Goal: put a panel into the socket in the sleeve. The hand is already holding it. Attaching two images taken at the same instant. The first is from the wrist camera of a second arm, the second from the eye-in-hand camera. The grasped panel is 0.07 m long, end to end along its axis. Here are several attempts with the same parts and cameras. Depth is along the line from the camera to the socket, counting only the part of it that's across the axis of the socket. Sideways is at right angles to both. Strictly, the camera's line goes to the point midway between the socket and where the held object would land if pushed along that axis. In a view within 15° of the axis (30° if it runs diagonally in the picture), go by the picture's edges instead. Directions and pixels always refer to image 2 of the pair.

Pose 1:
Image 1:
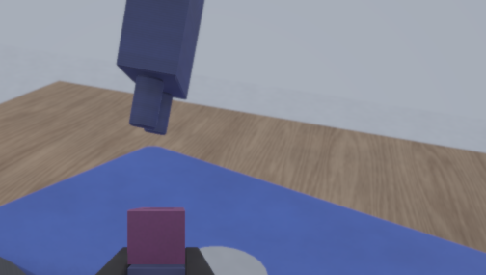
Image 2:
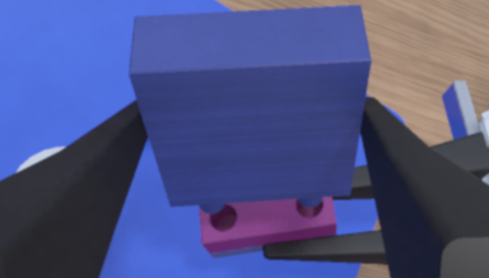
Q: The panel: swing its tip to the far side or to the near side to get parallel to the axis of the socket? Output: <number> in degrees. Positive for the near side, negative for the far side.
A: -9

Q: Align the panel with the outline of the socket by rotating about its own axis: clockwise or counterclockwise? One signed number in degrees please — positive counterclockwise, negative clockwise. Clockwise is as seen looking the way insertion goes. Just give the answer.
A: +3

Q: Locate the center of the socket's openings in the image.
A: (266, 210)

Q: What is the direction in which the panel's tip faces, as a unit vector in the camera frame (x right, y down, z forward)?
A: [0.00, 0.62, 0.79]

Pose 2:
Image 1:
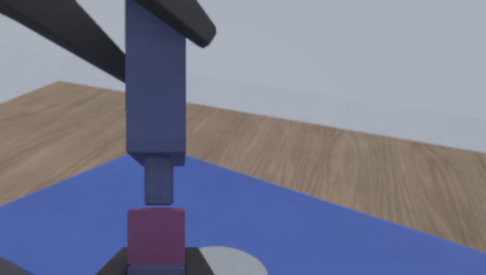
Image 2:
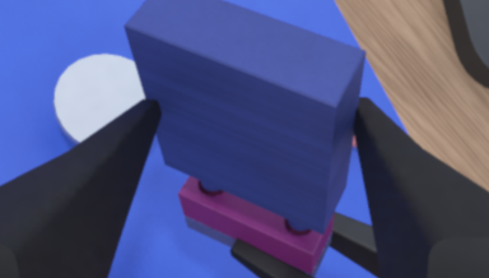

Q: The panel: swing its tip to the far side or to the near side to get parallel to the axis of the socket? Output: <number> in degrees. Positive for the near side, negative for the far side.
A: 0

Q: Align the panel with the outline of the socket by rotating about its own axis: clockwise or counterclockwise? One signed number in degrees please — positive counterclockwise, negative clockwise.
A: 0

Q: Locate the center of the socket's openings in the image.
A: (255, 201)

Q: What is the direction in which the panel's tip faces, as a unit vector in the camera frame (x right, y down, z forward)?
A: [0.00, 0.61, 0.79]

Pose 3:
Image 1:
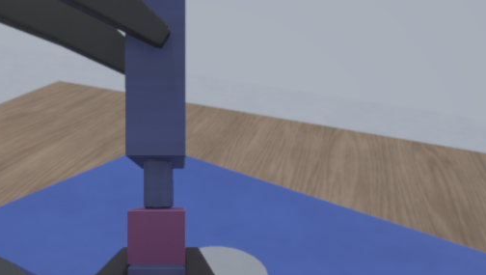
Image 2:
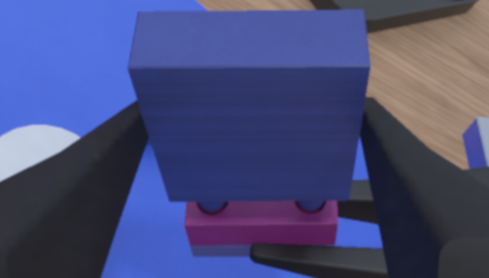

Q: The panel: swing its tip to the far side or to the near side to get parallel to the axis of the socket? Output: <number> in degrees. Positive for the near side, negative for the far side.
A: 0

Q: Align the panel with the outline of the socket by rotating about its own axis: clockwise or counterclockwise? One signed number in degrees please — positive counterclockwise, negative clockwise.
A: 0

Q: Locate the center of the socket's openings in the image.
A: (261, 199)

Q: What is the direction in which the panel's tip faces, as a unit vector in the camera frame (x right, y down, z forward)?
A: [0.00, 0.62, 0.79]

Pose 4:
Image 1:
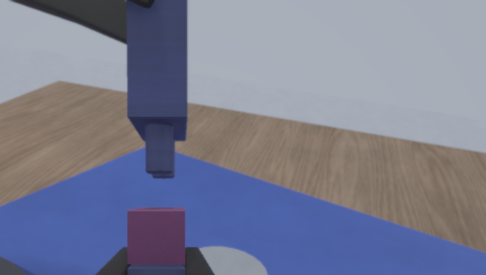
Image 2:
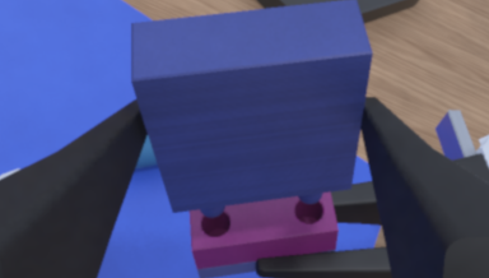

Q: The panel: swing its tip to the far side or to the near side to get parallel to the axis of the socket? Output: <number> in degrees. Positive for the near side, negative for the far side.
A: 0

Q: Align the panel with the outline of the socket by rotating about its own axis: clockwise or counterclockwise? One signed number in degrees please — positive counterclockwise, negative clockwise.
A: 0

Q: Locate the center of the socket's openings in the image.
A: (262, 216)

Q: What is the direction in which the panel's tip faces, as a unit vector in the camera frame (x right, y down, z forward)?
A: [0.00, 0.62, 0.79]

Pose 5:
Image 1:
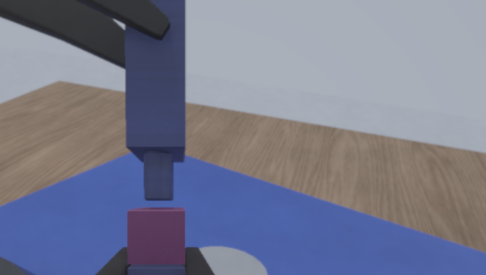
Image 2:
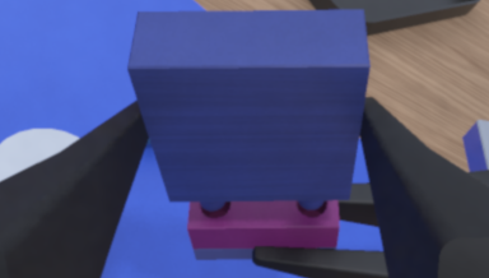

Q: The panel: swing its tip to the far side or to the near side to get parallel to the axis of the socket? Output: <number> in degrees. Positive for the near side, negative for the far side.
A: 0

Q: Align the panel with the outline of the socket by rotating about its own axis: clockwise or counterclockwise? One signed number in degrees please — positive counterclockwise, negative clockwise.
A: 0

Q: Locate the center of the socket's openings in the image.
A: (263, 203)

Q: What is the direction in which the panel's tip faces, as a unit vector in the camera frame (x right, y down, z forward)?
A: [0.00, 0.61, 0.79]
